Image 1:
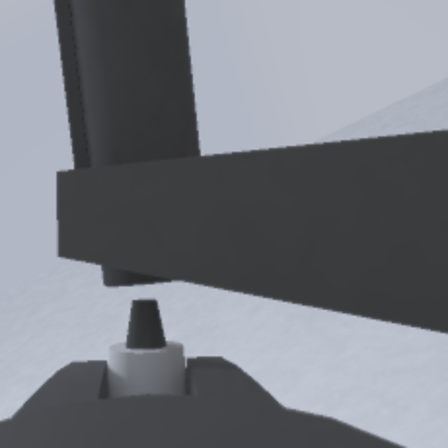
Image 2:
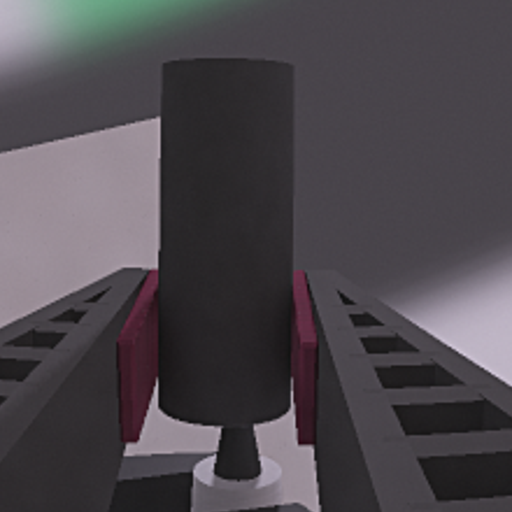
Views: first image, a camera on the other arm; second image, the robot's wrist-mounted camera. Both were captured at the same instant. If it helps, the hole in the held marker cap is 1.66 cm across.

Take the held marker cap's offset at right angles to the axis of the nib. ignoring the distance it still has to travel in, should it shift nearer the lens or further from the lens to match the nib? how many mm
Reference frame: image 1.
further from the lens, 3.2 mm
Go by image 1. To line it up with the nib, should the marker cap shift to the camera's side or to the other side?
the other side
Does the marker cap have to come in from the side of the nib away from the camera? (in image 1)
No
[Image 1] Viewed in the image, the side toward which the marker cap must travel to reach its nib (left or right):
Left
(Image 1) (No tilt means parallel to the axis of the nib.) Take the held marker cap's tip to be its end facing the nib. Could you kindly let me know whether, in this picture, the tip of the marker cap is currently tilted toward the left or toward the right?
The tip is tilted toward the right.
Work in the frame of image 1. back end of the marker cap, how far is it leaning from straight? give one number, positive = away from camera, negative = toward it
+2°
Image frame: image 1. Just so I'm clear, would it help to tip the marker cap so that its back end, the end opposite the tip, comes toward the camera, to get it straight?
Yes
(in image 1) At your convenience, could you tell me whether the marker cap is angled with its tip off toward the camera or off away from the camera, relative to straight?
Toward
